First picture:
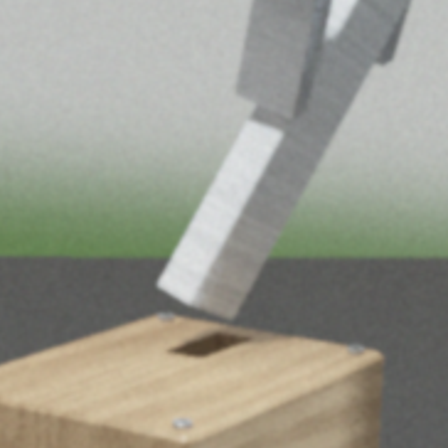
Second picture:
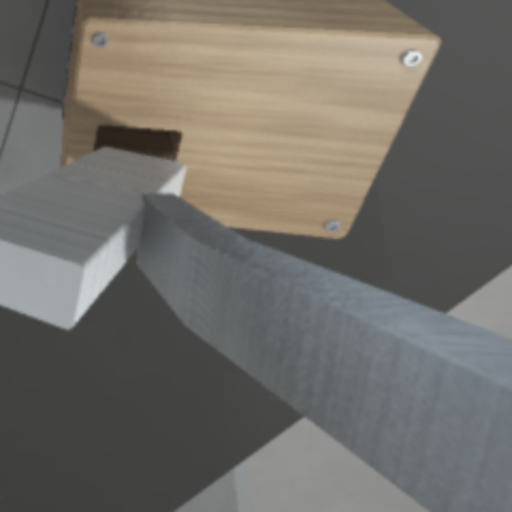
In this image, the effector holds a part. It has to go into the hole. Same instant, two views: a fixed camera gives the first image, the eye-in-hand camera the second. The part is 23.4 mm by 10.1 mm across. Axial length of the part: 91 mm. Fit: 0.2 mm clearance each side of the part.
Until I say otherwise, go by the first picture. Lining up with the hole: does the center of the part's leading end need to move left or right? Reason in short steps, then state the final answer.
Tip at [195, 302], hole at [209, 345]
Gap along the axis ≈ 9.6 mm
Pushed straight in, it lands at [194, 343]
Its miss has a component of 15.2 px left
Scale that way ≈ 4.32 px/mm
Offset = 15.2 / 4.32 = 3.5 mm
=> Right
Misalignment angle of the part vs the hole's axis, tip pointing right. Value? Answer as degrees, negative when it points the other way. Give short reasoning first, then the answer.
Tip at [195, 302]
50 mm back along its center line: [300, 111]
If it were straight, that would be at [201, 85]
The difference has a component of 100.5 px right
At about 4.42 px/mm, that's 100.5 / 4.42 = 22.7 mm
Its back end leans asin(22.7 / 50) = 27° that way, so its tip points left
=> -27
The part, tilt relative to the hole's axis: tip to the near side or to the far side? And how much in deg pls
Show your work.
If it were straight, the part would be seen about 77° from end-on
It's seen about 85° from end-on
Its back end leans 85 - 77 = 8° to the far side, so its tip points to the near side
=> Near side, 8 deg
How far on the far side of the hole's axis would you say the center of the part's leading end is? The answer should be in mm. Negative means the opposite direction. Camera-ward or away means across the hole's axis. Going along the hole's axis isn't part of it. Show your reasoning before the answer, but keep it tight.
The first picture: tip at [195, 302], hole at [209, 345]
The second picture: tip at [139, 172], hole at [136, 143]
Let g be the gap along the axis, d the offset away from the first picture's camera, and s the offset to the right in the first picture
s ≈ -3.5 mm
In the first picture it looks 9.6 mm out along the axis: 0.97 g + 0.24 d = 9.6
In the second picture it looks -0.5 mm across the axis (right is positive): -0.97 d - 0.25 s = -0.5
Solving: g = 9.5 mm, d = 1.4 mm
=> 1.4
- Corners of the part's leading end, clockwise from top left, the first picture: [156, 284], [201, 301], [234, 320], [189, 304]
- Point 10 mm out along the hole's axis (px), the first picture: [211, 302]
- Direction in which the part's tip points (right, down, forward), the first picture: [-0.48, 0.87, 0.08]
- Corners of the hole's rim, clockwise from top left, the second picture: [97, 124], [183, 131], [175, 162], [92, 155]
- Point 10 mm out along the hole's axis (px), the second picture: [139, 161]
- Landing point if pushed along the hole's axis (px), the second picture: [136, 154]
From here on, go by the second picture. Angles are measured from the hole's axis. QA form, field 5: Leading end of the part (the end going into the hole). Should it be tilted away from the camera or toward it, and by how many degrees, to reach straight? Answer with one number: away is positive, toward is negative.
-25°
